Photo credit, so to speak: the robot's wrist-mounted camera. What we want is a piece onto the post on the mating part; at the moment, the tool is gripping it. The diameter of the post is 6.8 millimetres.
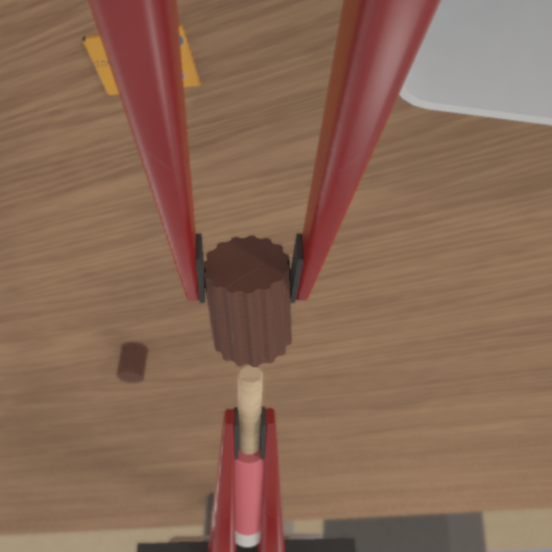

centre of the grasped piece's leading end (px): [252, 337]
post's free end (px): [250, 374]
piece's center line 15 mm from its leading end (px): [248, 292]
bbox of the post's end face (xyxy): [239, 365, 261, 383]
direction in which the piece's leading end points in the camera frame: [0.05, 0.71, 0.70]
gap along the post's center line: 0.0219 m
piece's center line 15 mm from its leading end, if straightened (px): [253, 297]
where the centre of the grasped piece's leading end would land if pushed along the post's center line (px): [251, 386]
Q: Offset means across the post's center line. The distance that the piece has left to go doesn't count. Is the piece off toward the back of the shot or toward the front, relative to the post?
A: Toward the front
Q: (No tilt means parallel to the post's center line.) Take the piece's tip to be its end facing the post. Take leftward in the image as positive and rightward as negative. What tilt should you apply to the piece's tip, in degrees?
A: 4°
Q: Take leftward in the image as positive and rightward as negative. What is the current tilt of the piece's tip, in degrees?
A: -4°
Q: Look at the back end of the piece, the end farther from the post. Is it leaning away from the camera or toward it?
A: Away
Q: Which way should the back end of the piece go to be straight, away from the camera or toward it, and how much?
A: Toward the camera, 6 degrees.
